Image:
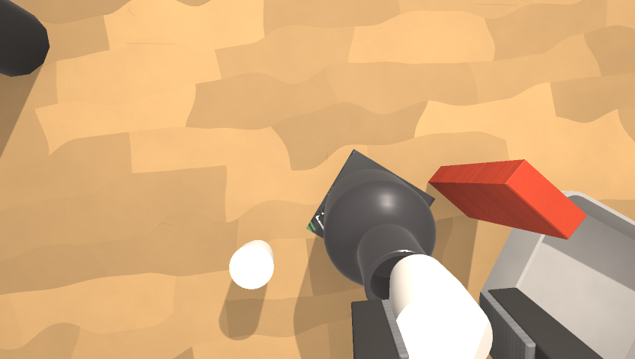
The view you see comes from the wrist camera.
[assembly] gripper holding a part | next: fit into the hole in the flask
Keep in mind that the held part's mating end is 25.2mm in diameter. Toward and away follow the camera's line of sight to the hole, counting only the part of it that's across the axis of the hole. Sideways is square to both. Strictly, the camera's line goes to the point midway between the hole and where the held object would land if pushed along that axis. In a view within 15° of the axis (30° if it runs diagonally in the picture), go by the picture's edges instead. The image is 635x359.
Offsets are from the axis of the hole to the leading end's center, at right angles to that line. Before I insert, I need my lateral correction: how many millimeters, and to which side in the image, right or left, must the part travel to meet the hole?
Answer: 6.3 mm, left

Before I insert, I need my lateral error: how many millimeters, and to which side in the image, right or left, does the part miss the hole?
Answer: 6.3 mm, right

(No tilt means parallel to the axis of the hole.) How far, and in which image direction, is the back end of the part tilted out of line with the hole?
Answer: 4° to the left

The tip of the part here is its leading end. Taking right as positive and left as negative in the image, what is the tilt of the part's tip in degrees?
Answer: 4°

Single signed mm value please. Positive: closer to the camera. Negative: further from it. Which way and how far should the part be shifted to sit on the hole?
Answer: -2.3

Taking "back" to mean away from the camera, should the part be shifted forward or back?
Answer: back
